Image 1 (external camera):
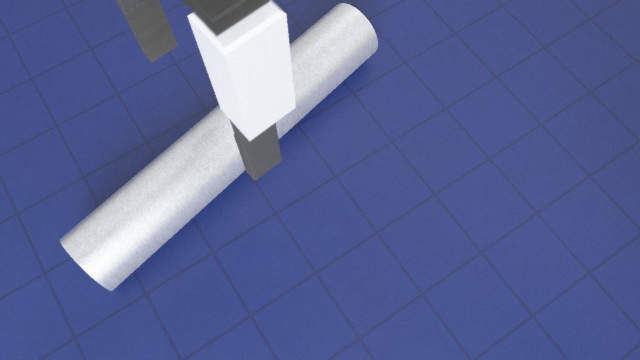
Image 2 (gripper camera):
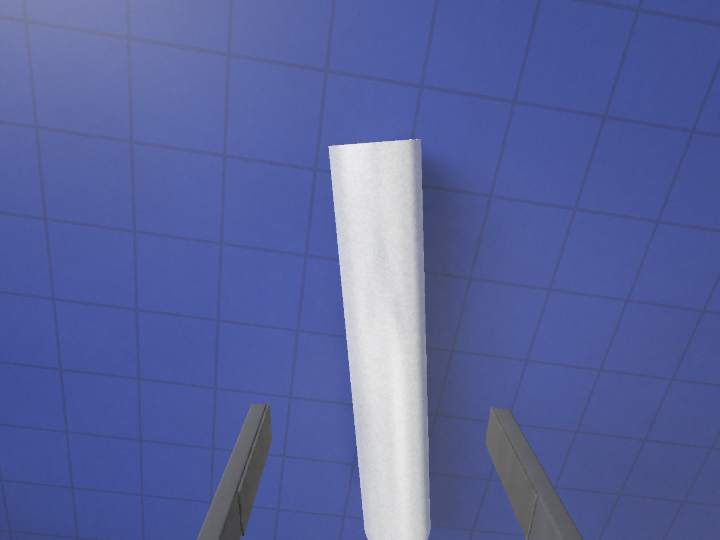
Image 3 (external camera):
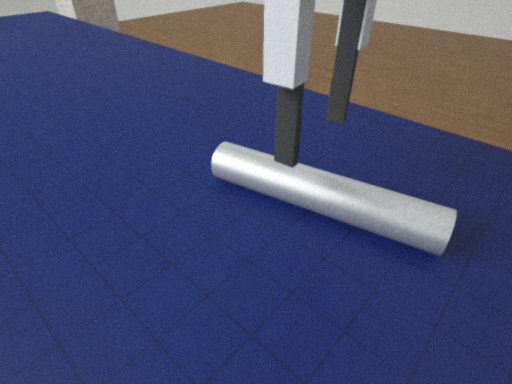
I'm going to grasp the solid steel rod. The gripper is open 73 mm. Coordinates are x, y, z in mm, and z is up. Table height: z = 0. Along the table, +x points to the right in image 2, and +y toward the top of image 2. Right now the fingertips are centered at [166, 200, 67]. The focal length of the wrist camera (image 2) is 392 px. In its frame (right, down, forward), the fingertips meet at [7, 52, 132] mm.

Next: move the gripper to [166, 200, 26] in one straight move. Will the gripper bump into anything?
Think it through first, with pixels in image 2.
Path of the gripper's tip: [379, 423] to [374, 358]
Height above the table: 67 mm to 26 mm
Nothing is in the way.
Answer: No.
